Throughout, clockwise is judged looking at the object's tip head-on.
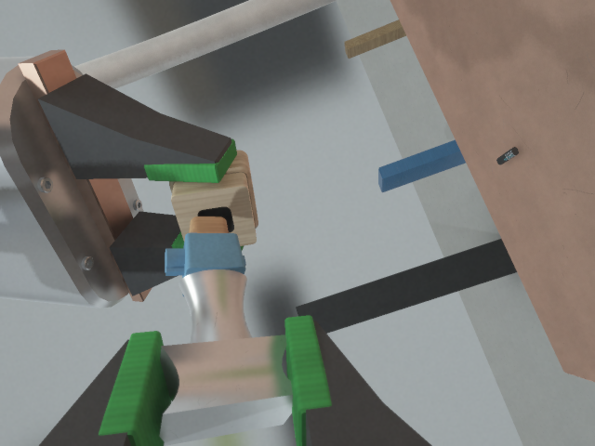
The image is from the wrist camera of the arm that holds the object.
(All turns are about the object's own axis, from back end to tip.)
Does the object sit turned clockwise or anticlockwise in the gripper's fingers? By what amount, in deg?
15° anticlockwise
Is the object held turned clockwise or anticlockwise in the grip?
anticlockwise
